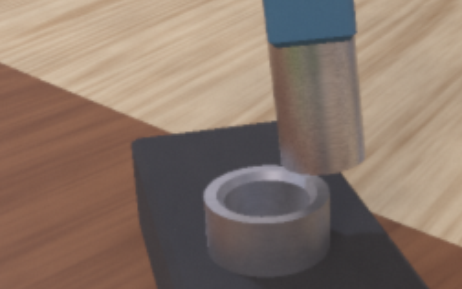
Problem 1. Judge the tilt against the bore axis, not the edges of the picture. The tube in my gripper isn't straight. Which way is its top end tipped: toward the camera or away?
Away from the camera.
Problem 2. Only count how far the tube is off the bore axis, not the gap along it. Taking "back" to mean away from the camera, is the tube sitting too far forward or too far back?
too far back
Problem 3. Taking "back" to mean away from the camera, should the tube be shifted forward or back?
forward
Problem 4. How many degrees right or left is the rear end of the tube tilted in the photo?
5° left.
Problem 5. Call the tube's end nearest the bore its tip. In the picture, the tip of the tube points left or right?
right
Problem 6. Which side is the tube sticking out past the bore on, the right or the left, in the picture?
right
